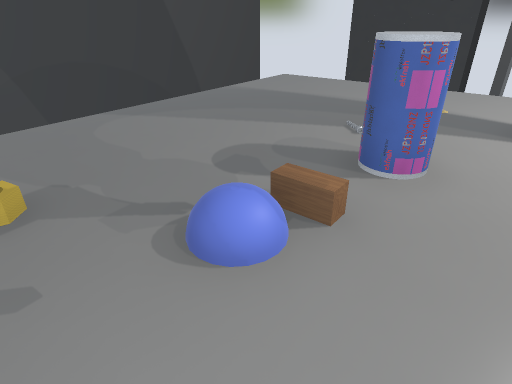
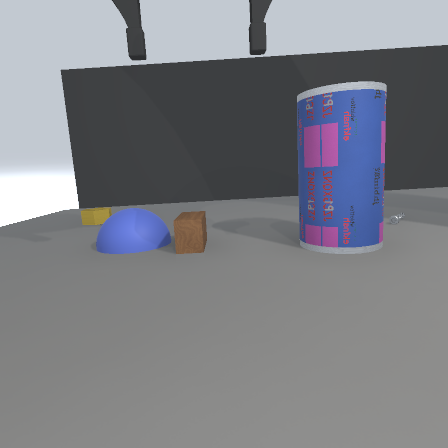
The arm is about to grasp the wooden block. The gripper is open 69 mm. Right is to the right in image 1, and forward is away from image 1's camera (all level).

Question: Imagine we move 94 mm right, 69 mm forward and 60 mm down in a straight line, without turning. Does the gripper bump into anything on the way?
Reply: No.
